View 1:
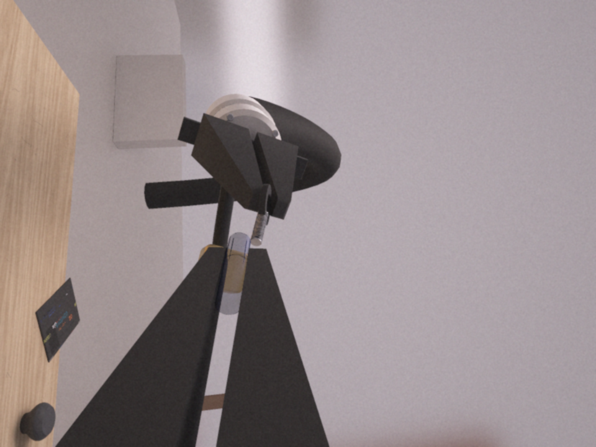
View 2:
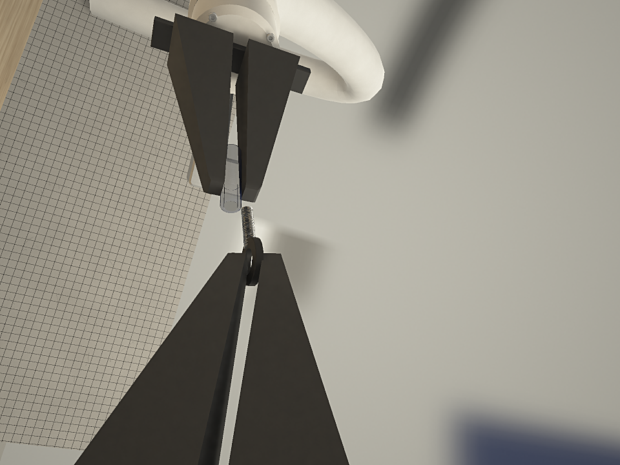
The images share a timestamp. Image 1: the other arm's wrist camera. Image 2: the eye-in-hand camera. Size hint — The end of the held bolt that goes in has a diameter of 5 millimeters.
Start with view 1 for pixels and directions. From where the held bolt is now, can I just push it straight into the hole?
No. Swing the held bolt's rear end 5° left and 10° farther from the camera, pivoting on its tip. Move the held bolt 0.65 cm left and 0.08 cm closer to the camera. Then slide it straight in.
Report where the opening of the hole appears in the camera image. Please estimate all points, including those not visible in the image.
(239, 240)
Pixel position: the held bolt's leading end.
(255, 242)
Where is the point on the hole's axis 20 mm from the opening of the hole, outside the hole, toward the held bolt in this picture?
(244, 214)
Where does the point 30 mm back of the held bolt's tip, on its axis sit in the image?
(266, 197)
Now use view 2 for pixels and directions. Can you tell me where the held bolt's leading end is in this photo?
(246, 209)
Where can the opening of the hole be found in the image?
(230, 206)
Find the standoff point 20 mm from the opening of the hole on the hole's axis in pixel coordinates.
(230, 243)
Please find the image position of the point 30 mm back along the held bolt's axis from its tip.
(252, 274)
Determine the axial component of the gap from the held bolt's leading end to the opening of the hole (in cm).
0.15 cm
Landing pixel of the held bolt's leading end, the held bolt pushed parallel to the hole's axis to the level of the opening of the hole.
(246, 206)
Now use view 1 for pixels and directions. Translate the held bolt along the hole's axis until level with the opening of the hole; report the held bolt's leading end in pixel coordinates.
(255, 244)
